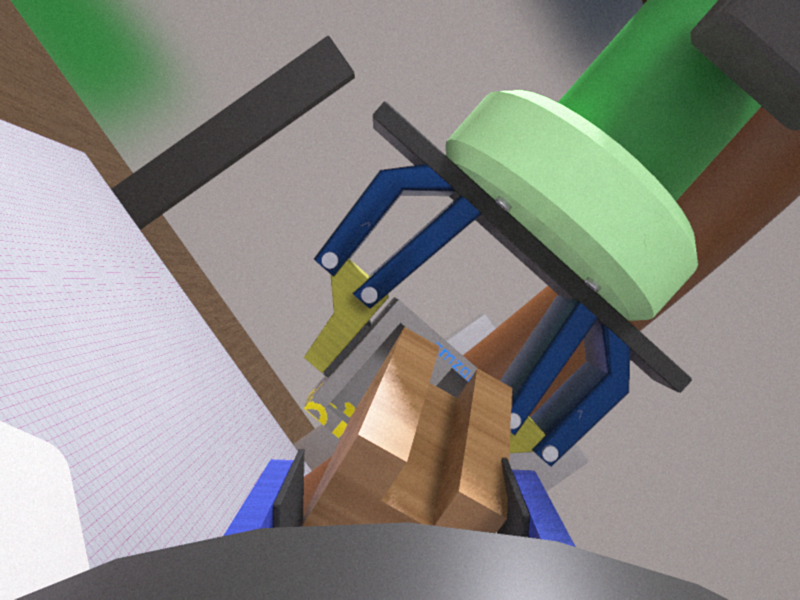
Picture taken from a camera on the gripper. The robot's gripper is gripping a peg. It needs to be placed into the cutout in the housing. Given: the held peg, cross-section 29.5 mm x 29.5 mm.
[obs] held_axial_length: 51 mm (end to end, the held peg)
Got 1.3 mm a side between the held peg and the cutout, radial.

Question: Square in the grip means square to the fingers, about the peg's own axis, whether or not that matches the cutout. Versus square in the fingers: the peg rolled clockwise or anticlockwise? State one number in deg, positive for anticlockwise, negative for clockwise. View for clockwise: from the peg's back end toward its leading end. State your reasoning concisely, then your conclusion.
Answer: Across its leading end, its midline runs from (376, 374) to (480, 433)
Square in the fingers, that would run from (369, 397) to (488, 410)
So it's rolled about 26° clockwise
Final answer: -26

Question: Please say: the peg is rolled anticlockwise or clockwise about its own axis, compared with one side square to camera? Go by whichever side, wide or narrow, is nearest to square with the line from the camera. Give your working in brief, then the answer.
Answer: Across its leading end, its midline runs from (376, 374) to (480, 433)
Square to the camera, that would run from (371, 387) to (486, 420)
So it's rolled about 16° clockwise
Final answer: clockwise

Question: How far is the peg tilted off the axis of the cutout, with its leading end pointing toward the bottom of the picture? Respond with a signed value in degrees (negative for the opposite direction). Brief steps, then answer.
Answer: Leading end at (428, 403)
30 mm back along its center line: (410, 471)
If it were straight, that would be at (444, 430)
The difference has a component of 42.8 px toward the bottom of the picture
At about 4.83 px/mm, that's 42.8 / 4.83 = 8.9 mm
Its back end leans asin(8.9 / 30) = 17° that way, so its leading end points toward the top of the picture
Final answer: -17

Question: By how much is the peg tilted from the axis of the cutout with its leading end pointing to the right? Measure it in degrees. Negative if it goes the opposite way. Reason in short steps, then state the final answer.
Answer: Leading end at (428, 403)
30 mm back along its center line: (410, 471)
If it were straight, that would be at (444, 430)
The difference has a component of 32.8 px to the left
At about 4.84 px/mm, that's 32.8 / 4.84 = 6.8 mm
Its back end leans asin(6.8 / 30) = 13° that way, so its leading end points to the right
Final answer: +13

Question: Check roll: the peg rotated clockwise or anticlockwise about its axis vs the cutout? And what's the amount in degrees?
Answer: anticlockwise, 12°

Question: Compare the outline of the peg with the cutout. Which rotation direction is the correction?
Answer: Clockwise

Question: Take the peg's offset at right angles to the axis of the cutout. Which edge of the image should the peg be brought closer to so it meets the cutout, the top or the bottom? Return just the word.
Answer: bottom

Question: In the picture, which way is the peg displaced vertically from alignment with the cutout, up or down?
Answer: Up

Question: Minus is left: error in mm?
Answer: 3.4 mm

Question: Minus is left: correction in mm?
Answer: -3.4 mm
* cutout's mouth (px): (405, 400)
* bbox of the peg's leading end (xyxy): [350, 333, 511, 469]
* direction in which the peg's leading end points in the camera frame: [0.16, -0.33, 0.93]

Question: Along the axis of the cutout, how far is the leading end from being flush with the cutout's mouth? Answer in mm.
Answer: Unclear from nearly end-on: about 26 to 48 mm. A look from the side would settle it.
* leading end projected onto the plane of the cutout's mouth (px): (417, 384)
